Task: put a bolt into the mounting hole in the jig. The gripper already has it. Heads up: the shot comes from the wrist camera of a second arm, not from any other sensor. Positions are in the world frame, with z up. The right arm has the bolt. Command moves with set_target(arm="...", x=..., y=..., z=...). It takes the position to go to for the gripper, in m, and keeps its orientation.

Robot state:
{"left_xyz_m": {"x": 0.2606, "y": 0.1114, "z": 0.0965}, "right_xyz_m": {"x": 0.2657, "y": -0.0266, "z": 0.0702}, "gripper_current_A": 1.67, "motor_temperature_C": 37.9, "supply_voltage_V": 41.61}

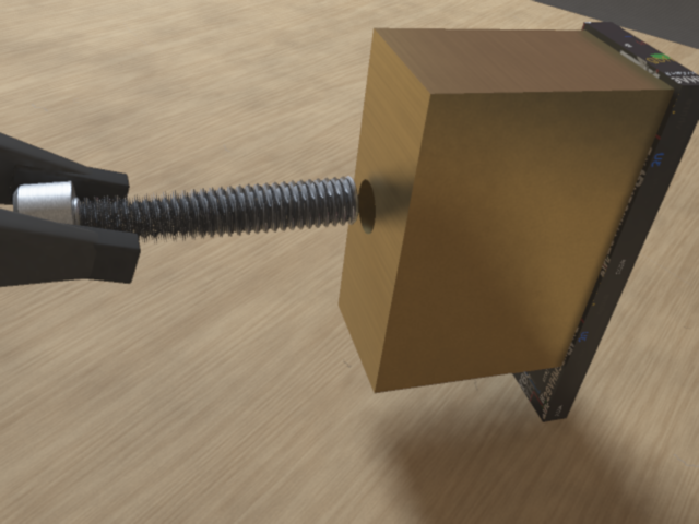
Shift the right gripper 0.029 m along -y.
set_target(arm="right", x=0.2657, y=-0.0556, z=0.0702)
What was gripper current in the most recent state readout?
1.67 A
